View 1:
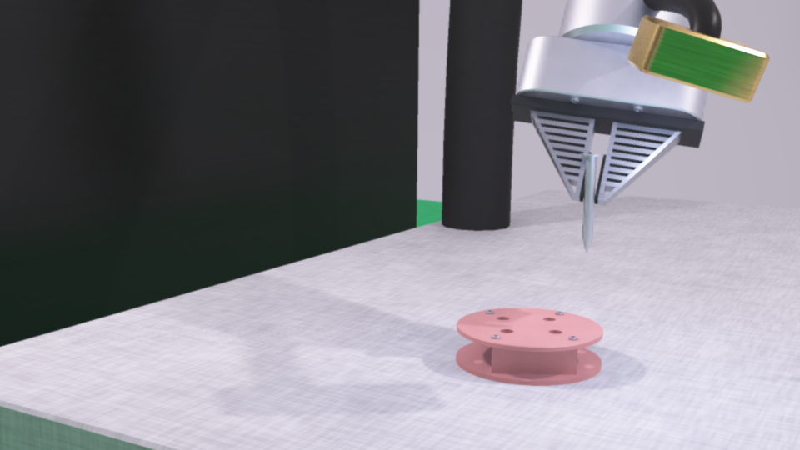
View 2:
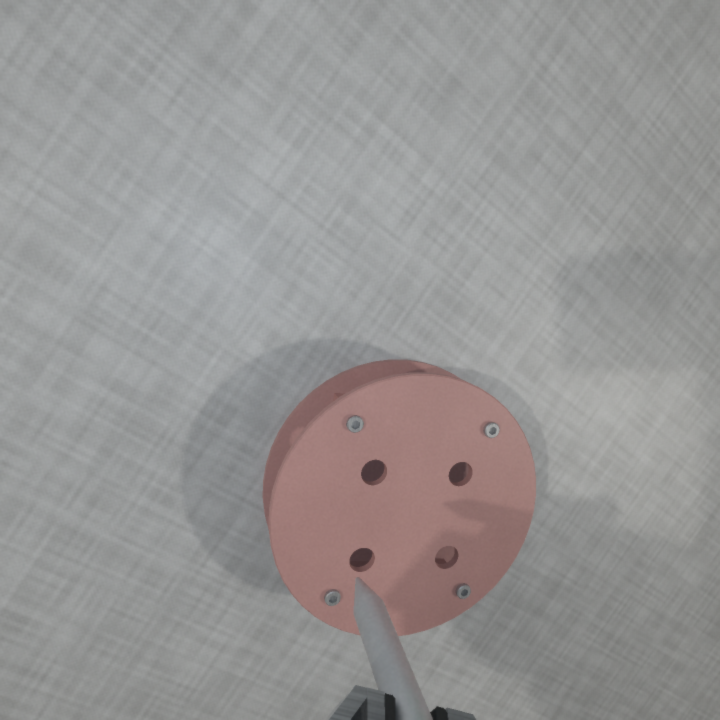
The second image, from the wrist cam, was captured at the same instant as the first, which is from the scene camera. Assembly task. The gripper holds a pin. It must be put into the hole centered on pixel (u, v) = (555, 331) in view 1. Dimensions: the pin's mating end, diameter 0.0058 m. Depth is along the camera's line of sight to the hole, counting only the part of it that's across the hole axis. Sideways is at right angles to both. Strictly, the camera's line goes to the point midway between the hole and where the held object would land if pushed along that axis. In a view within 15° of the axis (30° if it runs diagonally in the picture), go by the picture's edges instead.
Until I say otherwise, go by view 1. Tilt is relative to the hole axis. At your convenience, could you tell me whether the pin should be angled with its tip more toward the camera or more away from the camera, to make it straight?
Away

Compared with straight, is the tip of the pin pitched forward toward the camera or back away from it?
The tip is pitched forward toward the camera.

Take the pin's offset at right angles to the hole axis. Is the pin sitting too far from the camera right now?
Yes

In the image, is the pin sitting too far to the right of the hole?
Yes
